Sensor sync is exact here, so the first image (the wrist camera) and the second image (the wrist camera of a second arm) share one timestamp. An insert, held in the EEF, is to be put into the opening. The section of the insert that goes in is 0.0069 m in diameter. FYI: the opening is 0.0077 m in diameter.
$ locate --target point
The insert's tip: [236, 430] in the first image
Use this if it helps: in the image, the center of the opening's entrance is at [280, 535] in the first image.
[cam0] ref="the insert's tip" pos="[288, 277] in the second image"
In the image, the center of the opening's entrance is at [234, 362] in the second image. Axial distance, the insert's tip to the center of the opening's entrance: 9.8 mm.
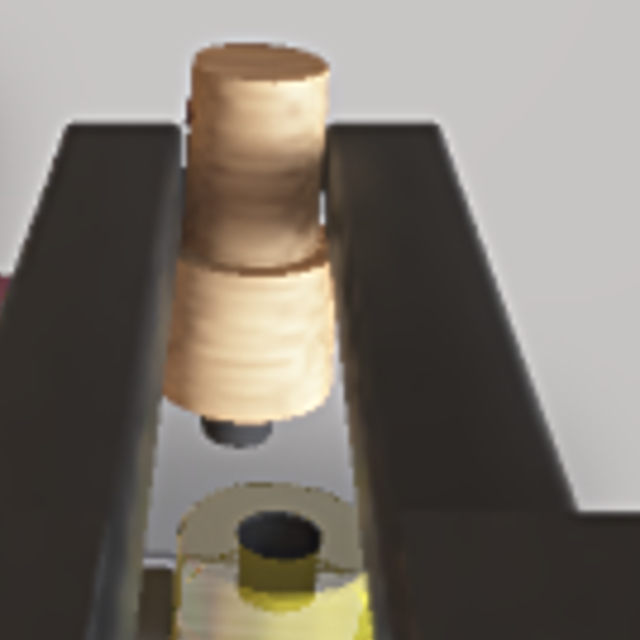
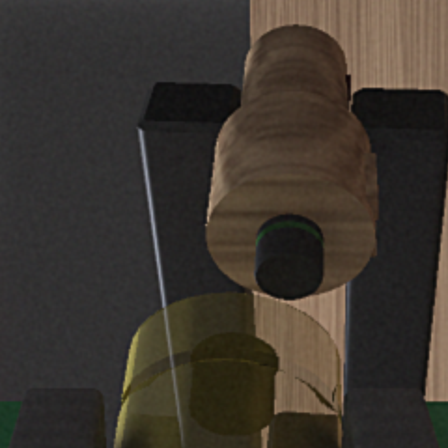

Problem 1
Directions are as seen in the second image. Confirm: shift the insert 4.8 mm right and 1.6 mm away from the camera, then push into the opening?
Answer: No. That move goes the wrong way. Move the insert 4.8 mm left and 1.6 mm away from the camera. Then slide it straight in.
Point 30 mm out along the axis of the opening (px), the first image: [303, 240]
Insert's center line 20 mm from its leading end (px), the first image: [249, 233]
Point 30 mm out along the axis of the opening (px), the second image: [248, 159]
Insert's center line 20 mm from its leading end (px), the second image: [293, 152]
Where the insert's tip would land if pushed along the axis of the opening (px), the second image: [286, 353]
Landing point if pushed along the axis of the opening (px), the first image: [229, 524]

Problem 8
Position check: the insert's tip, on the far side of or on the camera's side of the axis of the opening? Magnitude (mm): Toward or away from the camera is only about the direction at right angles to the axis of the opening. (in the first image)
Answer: 1.1 mm to the far side

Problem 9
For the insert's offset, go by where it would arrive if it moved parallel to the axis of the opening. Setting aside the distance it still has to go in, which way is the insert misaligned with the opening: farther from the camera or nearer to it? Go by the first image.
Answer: Farther
